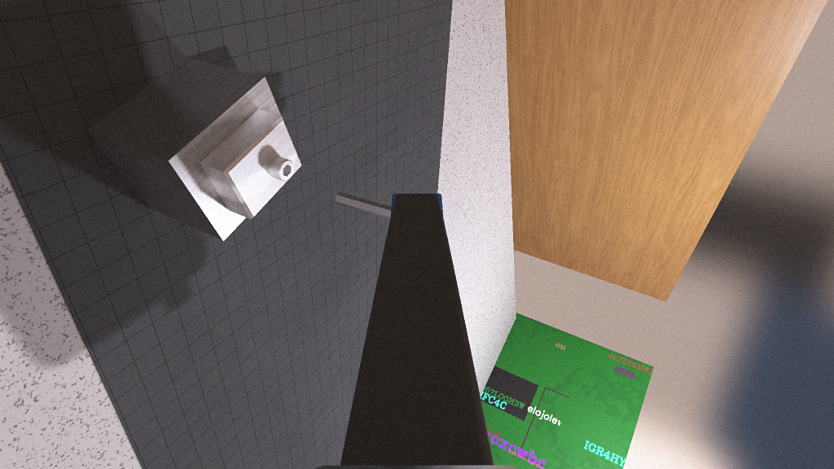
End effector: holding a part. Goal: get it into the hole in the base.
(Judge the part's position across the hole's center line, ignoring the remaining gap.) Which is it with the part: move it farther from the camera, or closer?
Move it farther from the camera, 2.4 mm.
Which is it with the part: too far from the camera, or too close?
Too close to the camera, 2.4 mm.
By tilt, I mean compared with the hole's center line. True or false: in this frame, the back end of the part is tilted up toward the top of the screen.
True
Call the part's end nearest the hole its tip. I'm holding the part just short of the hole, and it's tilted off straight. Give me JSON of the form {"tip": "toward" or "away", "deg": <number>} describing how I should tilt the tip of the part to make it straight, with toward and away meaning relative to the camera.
{"tip": "toward", "deg": 4}
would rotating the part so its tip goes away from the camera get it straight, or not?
no
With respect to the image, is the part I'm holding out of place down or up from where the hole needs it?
down
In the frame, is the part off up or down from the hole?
down
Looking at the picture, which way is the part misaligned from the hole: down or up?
Down
